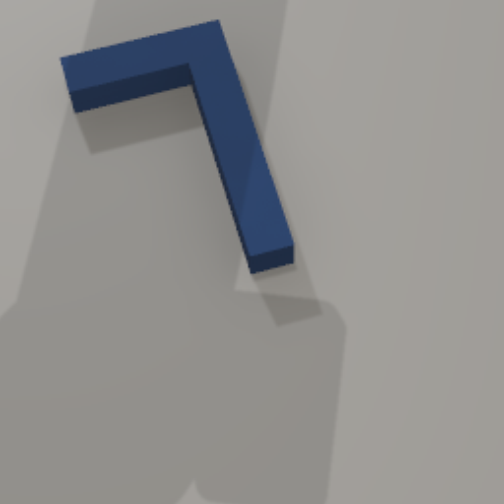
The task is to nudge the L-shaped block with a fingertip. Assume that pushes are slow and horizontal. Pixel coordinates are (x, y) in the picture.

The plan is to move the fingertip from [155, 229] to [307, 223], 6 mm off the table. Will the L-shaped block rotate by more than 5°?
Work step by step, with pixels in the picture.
In the picture, it goes mostly right.
The center of mass is at [199, 119]. Projected to the push's height, it's at [200, 123].
The push's line passes below the center of mass.
Pushing right, below the center of mass, turns it counterclockwise.
Answer: Yes
